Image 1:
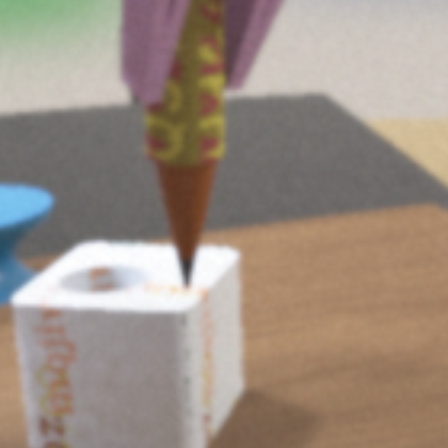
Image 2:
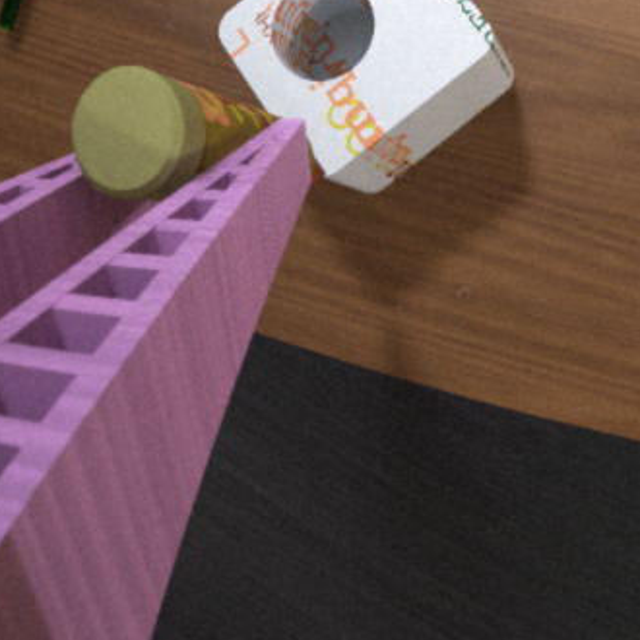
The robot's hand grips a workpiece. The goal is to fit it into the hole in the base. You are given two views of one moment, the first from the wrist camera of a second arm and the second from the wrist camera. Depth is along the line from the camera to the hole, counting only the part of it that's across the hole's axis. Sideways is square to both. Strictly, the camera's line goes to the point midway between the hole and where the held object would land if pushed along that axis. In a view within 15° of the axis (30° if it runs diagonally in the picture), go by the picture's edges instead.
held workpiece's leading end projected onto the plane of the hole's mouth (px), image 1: (188,307)
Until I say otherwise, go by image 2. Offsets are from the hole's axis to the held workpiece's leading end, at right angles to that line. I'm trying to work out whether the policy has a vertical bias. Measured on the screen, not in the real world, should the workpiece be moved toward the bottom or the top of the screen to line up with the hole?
Top
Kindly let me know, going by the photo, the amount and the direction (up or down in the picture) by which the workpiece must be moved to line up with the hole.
Up, 26.4 mm
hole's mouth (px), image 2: (322,27)
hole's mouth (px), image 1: (104,278)
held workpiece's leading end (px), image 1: (186,287)
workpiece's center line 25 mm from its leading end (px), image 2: (281,165)
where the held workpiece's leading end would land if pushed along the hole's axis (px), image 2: (328,175)
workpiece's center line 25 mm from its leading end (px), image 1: (185,180)
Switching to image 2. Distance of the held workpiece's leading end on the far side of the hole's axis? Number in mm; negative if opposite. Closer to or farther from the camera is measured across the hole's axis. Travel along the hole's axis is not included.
-19.0
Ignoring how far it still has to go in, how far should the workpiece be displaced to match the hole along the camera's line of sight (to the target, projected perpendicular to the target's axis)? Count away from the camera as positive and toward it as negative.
+19.0 mm
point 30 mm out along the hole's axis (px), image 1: (95,160)
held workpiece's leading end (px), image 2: (321,173)
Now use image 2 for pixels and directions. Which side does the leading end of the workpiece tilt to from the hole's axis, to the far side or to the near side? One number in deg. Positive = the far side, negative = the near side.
2
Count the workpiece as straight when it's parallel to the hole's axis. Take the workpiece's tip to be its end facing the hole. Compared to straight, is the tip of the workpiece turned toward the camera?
No
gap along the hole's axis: 4.8 mm
